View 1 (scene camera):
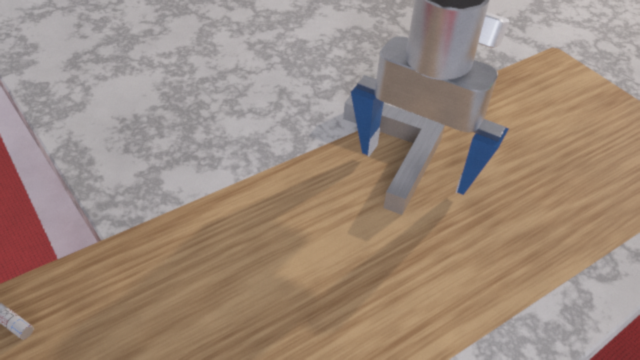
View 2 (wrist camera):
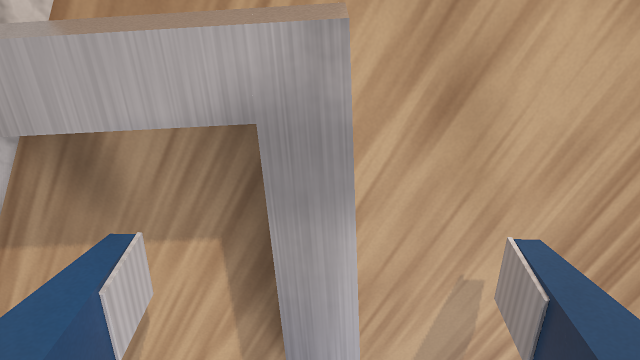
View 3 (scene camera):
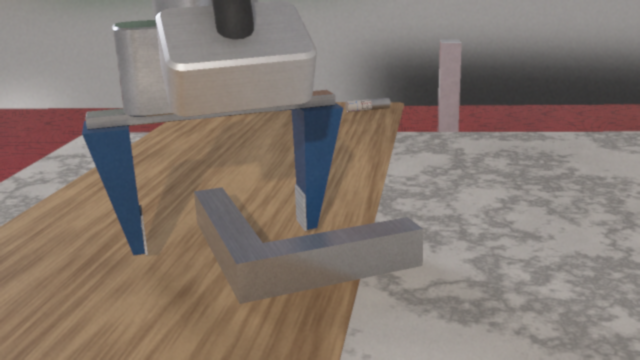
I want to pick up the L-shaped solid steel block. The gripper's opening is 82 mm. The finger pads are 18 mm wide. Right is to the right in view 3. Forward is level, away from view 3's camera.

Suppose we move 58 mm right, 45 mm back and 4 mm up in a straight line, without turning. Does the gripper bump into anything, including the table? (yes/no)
yes
